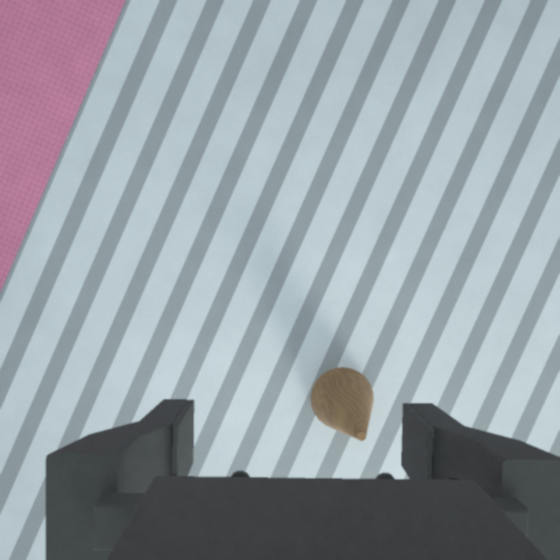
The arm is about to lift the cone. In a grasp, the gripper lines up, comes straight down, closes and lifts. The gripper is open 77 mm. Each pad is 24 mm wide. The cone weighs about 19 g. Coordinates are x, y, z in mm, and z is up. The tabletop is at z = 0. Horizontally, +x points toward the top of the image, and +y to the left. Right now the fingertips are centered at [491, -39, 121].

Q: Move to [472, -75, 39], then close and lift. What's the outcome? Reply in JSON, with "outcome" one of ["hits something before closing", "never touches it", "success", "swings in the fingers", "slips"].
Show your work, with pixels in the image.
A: Open fingertips: [285, 407] and [421, 409]
Their height above the table: 39 mm
Way in: clear.
The fingers overlap it by 25 mm from their tips.
Width at the pads: 18 mm
Once gripped, the pads press on it about 15° from head-on.
Weight: about 19 g
Center of mass: [346, 407], 1 mm horizontally from the middle of where it's gripped
The pads can hold that.
Answer: {"outcome": "success"}

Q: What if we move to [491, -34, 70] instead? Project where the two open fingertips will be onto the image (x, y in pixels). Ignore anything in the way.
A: [201, 391] and [359, 394]

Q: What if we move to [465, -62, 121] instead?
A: [255, 497] and [461, 500]

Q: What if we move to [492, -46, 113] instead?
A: [215, 418] and [412, 421]

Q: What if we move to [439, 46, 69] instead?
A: [41, 495] and [198, 498]

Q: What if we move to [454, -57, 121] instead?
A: [242, 527] and [448, 529]

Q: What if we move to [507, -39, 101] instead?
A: [202, 374] and [387, 377]

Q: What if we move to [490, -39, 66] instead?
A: [214, 389] and [368, 392]

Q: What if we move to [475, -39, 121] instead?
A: [192, 472] and [398, 475]
